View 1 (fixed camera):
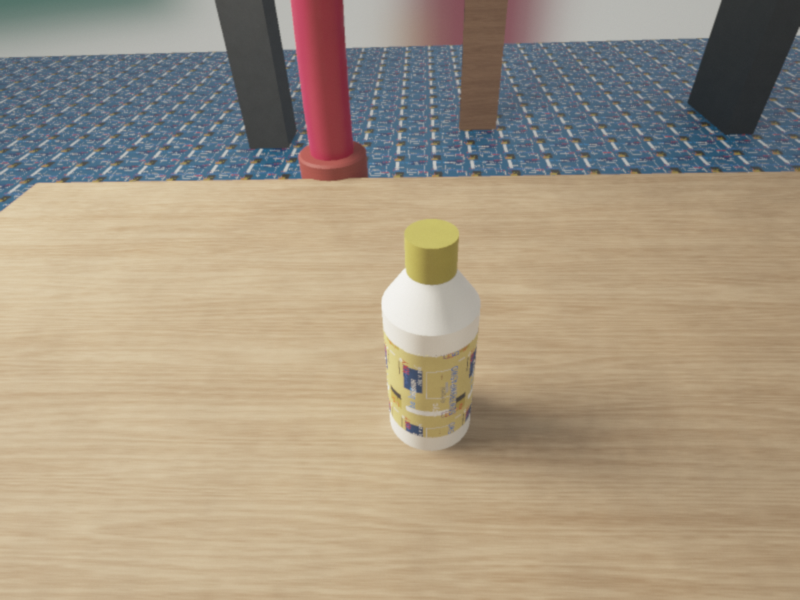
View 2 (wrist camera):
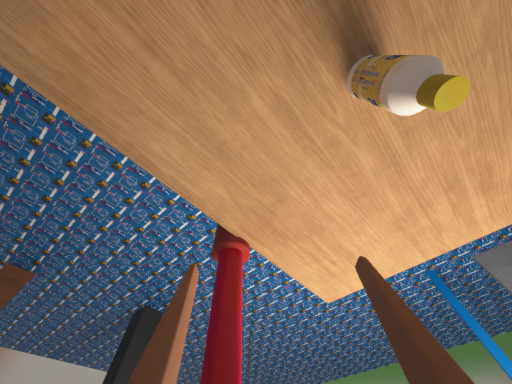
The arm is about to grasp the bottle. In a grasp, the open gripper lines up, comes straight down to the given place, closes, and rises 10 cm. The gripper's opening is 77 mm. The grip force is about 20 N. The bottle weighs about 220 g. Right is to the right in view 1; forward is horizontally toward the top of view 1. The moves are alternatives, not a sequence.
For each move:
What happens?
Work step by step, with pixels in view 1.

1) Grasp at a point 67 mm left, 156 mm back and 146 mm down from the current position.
Open fingertips: (387, 305) and (478, 239)
Their height above the table: 130 mm
Way in: clear.
The fingers overlap it by 22 mm from their tips.
Width at the pads: 27 mm
Once gripped, the pads press on it head-on.
Weight: about 220 g
Center of mass: (430, 353), 3 mm horizontally from the middle of where it's gripped
The pads can hold that.
Answer: It's held firmly, and lifts cleanly.

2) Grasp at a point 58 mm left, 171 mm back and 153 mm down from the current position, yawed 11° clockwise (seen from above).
Open fingertips: (396, 328) and (507, 269)
Their height above the table: 123 mm
Way in: clear.
The fingers overlap it by 2 mm from their tips.
They meet a corner or a slope.
That's too steep for friction to hold.
Answer: It slips out as the fingers close.
